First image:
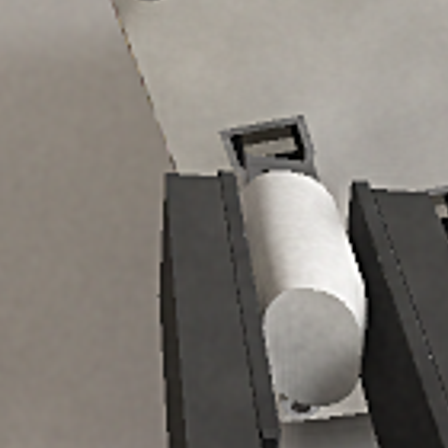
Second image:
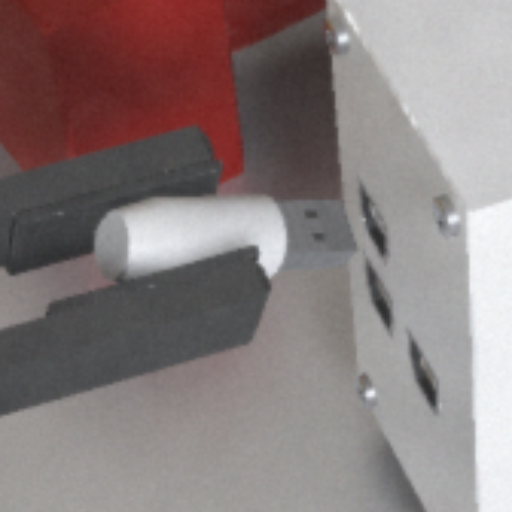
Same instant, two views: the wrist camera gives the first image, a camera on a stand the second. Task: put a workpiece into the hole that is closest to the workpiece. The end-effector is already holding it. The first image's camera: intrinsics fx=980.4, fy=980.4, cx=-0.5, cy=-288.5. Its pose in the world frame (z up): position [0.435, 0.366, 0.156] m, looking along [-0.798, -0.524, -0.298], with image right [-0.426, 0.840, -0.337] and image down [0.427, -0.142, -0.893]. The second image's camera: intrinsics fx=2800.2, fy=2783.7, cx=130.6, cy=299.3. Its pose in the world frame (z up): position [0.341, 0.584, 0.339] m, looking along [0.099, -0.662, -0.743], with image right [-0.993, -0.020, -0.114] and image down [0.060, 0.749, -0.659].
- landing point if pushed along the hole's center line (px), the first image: (271, 154)
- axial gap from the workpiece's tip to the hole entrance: 5.3 mm

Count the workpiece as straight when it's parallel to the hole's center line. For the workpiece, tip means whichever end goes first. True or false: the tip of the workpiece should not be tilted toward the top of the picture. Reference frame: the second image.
False

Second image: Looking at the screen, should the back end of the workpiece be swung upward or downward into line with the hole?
downward
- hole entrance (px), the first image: (270, 153)
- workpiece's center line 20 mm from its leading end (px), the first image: (293, 265)

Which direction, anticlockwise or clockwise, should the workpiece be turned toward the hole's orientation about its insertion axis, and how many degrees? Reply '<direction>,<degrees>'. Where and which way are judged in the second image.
anticlockwise,19

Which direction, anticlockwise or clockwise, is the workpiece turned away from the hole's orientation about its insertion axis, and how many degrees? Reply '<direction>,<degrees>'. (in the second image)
clockwise,19
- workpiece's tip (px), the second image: (338, 237)
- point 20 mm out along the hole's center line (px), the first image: (298, 294)
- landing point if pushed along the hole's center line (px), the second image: (374, 225)
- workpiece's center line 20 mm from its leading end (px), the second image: (211, 242)

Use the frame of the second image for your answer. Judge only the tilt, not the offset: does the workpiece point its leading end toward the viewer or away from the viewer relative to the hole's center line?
away
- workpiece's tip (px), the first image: (277, 187)
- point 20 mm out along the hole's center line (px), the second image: (238, 270)
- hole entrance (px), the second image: (374, 224)
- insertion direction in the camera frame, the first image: [0.11, -0.35, 0.93]
